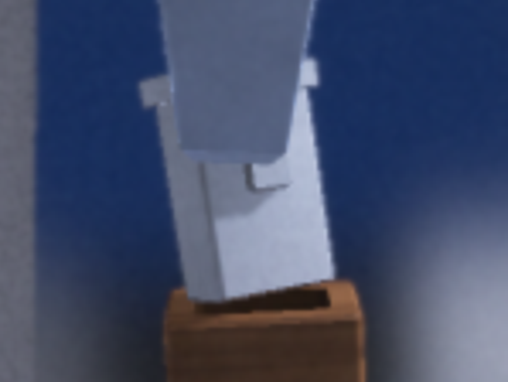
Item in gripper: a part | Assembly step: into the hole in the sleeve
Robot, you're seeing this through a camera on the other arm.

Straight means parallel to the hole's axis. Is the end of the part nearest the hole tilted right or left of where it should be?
right
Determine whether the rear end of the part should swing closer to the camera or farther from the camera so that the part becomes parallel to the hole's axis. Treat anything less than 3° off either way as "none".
Closer
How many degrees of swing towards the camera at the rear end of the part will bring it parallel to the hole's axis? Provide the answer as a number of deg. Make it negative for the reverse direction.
10
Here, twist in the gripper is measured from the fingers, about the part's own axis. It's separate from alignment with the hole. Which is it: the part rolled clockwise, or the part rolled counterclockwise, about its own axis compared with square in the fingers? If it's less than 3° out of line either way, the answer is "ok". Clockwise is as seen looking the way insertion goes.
Counterclockwise
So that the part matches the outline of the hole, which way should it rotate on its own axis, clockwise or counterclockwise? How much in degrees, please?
Clockwise, 29°
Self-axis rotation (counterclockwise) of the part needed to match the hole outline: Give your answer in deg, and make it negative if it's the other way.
-29
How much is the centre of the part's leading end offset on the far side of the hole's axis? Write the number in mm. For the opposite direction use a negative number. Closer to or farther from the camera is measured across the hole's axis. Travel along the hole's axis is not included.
0.1
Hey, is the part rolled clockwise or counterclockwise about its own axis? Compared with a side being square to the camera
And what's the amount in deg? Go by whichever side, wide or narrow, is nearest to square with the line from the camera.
Counterclockwise, 28°
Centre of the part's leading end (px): (261, 291)
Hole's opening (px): (262, 301)
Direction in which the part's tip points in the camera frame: [0.14, 0.98, 0.16]
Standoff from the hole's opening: 0.8 mm
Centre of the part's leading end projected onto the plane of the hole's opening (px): (262, 300)
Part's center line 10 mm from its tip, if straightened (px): (254, 173)
